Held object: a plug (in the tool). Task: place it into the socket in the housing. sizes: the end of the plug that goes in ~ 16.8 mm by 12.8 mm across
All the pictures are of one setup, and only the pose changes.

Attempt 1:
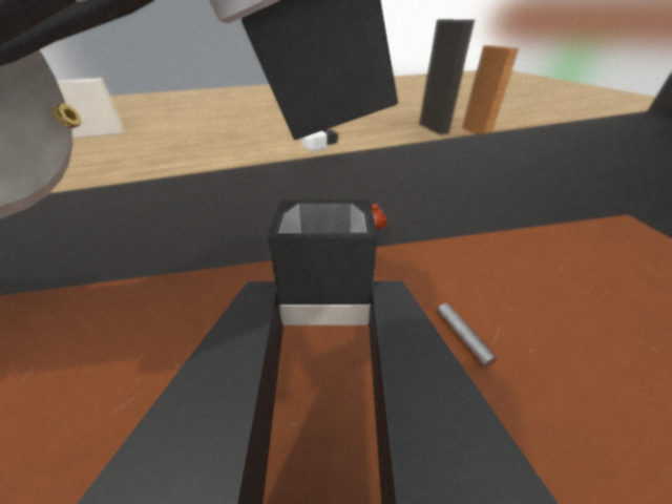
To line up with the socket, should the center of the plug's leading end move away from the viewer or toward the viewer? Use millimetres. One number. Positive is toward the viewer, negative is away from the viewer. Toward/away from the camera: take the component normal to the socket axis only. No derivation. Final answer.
0
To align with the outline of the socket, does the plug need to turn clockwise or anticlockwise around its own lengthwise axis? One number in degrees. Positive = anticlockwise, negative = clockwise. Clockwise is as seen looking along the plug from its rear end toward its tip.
-1
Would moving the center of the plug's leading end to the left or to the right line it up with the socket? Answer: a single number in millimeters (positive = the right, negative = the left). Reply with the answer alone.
-4
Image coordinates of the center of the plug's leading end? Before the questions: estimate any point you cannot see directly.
[342, 109]
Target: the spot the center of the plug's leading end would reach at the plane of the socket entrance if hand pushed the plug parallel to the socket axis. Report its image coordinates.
[341, 217]

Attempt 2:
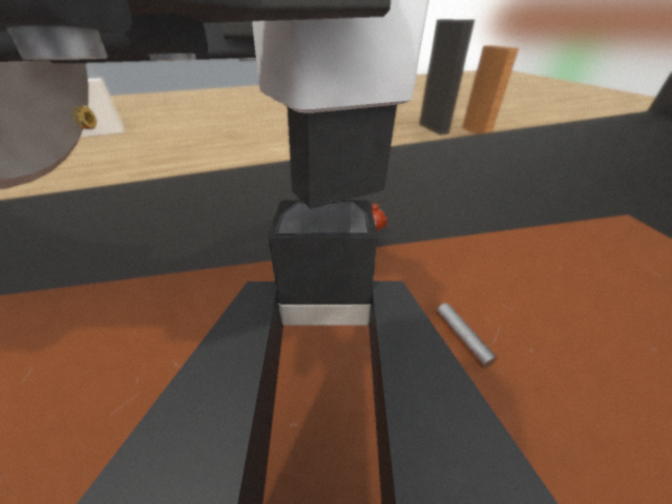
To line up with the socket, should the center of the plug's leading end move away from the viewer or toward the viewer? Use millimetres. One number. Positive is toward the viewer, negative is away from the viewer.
2
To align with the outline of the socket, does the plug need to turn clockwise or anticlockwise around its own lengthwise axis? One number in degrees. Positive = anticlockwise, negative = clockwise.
-31
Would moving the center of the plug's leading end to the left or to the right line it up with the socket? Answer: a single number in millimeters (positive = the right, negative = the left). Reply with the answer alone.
-2
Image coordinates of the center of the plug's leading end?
[332, 186]
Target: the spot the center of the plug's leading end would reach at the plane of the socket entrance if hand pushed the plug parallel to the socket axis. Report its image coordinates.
[332, 212]

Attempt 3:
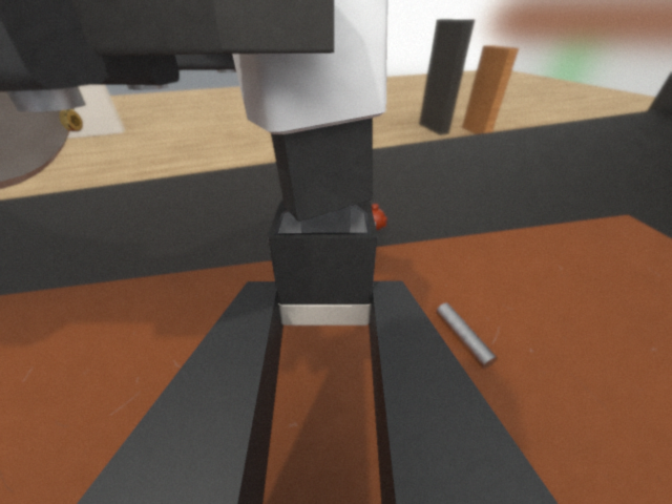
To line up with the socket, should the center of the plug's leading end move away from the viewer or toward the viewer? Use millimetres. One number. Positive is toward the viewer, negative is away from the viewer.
4
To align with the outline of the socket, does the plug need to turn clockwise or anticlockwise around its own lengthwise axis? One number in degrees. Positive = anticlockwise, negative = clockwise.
-28
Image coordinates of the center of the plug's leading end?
[323, 199]
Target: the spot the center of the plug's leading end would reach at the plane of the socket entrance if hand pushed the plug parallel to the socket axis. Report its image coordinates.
[323, 209]

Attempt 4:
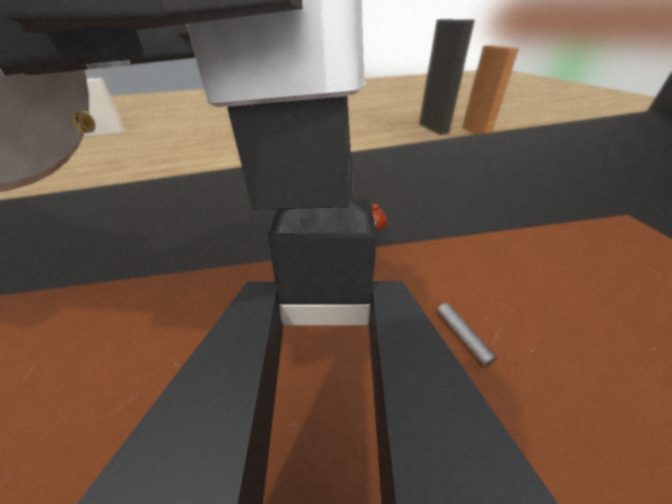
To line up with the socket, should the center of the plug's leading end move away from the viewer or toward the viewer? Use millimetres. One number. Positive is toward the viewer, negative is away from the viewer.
-4
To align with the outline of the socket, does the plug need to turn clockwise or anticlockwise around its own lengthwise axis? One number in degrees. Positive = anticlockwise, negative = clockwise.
7
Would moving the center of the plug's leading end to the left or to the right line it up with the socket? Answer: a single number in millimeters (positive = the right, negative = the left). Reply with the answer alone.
3
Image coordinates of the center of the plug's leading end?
[307, 195]
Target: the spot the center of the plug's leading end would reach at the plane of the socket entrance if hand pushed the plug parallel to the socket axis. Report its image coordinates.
[309, 225]

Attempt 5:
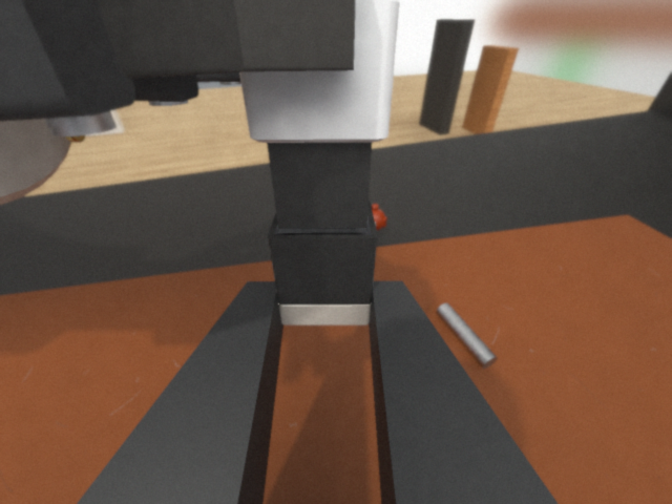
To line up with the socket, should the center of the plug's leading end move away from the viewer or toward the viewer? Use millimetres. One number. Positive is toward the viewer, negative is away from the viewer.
0
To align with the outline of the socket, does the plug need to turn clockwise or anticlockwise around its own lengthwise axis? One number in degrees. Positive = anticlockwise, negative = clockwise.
0
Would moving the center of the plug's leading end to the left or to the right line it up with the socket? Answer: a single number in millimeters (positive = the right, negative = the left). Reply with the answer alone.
0
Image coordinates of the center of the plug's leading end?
[323, 213]
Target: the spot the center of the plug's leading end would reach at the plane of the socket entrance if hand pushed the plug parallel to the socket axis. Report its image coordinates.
[323, 216]

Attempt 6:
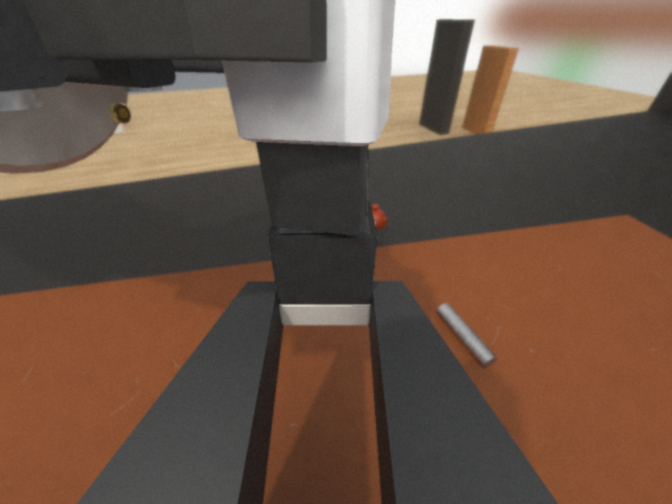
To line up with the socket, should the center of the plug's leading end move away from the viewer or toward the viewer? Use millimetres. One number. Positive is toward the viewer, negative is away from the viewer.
-2
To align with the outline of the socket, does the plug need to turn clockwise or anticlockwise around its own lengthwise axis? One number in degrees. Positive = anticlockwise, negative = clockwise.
15
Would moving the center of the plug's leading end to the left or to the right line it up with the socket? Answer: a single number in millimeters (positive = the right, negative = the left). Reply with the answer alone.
0
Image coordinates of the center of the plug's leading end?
[324, 215]
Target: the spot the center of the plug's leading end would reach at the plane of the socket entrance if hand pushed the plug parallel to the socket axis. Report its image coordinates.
[324, 222]

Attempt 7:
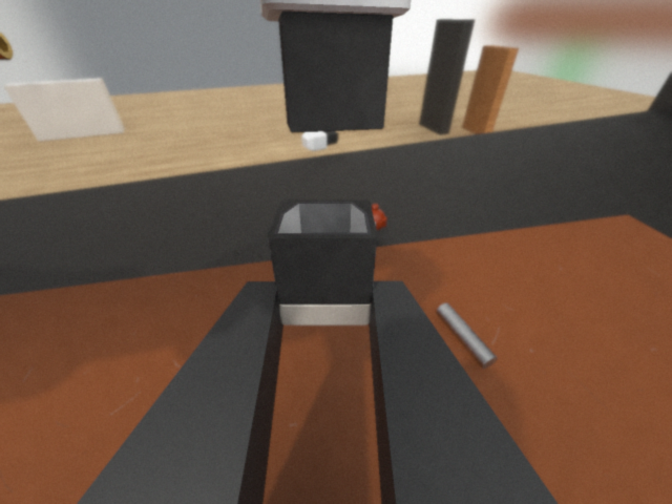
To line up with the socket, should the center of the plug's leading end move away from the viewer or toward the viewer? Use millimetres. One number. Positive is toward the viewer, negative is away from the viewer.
6
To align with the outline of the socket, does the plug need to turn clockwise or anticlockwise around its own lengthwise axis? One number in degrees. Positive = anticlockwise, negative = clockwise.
-13
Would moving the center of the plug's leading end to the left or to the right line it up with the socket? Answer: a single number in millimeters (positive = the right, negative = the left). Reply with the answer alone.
-2
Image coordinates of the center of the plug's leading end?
[331, 124]
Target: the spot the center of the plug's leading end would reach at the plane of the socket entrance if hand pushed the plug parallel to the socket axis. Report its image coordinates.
[332, 204]

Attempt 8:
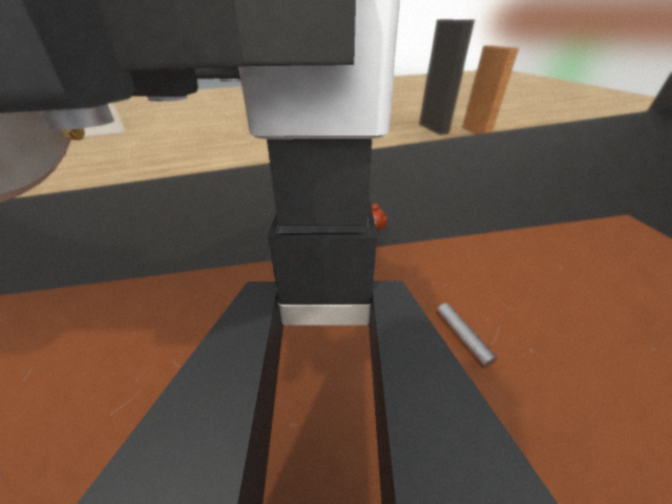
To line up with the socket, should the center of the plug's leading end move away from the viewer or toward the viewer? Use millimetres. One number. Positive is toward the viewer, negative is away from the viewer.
0
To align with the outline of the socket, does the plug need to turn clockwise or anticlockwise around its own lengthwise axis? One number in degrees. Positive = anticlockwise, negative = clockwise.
0
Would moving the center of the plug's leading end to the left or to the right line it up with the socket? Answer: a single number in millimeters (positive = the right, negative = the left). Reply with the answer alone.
0
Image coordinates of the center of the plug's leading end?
[323, 211]
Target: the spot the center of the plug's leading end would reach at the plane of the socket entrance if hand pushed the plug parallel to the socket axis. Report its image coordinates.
[323, 216]
